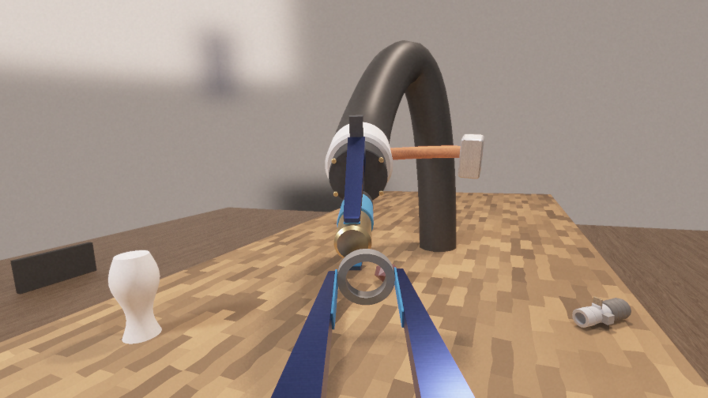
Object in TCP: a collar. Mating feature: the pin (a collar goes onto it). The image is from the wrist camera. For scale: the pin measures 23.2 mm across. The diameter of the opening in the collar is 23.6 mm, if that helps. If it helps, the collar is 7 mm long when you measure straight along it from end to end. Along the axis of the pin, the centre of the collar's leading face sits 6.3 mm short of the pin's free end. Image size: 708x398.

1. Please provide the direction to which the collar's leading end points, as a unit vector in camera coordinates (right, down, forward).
[0.01, -0.29, 0.96]
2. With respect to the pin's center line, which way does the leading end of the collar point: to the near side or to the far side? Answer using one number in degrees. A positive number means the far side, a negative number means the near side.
-2
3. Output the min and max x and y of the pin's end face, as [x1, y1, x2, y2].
[336, 229, 368, 259]
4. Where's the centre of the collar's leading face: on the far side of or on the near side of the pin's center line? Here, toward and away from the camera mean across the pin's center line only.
far side
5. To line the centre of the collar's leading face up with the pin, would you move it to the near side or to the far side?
near side
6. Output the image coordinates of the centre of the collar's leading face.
(365, 274)
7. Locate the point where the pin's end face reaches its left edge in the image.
(336, 243)
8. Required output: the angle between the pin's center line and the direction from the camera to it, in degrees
22°
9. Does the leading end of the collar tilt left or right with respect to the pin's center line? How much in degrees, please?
left, 2°
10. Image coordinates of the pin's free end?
(352, 244)
